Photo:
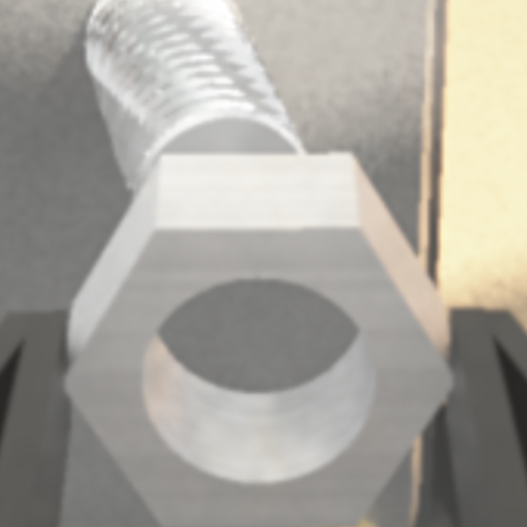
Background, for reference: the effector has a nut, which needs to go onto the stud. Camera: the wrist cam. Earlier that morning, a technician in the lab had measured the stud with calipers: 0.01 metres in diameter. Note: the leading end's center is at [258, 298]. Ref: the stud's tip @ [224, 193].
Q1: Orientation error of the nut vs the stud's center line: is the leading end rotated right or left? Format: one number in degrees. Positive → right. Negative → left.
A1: 9
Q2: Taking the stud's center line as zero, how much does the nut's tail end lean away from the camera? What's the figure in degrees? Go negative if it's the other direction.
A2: -6
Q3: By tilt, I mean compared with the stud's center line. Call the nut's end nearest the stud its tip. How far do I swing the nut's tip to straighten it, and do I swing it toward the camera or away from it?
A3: 6°, toward the camera
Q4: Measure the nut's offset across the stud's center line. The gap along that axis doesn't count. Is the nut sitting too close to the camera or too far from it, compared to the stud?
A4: Too far
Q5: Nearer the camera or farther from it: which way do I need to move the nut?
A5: Nearer the camera.
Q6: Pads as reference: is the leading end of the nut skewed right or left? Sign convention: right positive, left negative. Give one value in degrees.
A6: 0
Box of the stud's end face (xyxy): [136, 112, 311, 272]
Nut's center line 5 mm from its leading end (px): [258, 346]
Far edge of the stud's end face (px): [252, 265]
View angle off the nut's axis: 27°
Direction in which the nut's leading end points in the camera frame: [0.00, -0.40, 0.92]
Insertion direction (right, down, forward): [-0.19, -0.43, 0.88]
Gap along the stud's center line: 9.6 mm
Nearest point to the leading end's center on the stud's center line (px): [258, 279]
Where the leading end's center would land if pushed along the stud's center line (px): [224, 212]
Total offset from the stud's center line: 1.1 mm
